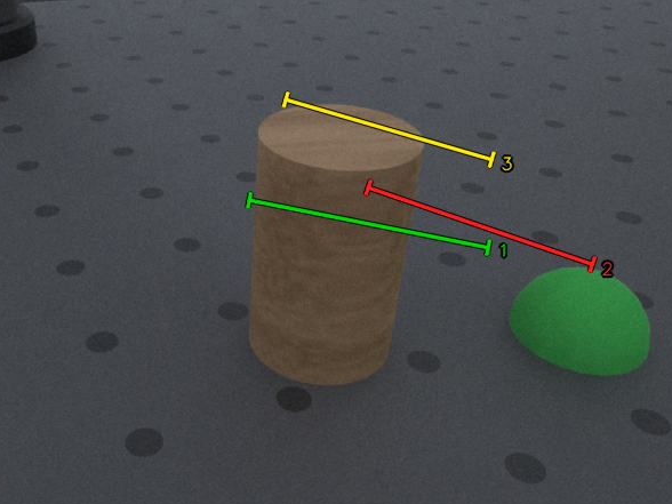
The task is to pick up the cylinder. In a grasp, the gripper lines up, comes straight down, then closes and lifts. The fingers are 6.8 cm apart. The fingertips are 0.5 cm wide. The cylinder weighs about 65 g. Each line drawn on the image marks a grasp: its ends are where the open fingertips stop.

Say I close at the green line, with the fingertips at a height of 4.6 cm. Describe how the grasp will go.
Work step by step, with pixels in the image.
Open fingertips: (249, 200) and (488, 247)
Way in: clear.
The fingers overlap it by 2.4 cm from their tips.
Width at the pads: 4.4 cm
Once gripped, the pads press on it head-on.
Weight: about 65 g
Center of mass: (328, 244), 0.2 cm horizontally from the middle of where it's gripped
The pads can hold that.
Answer: It's held firmly, and lifts cleanly.
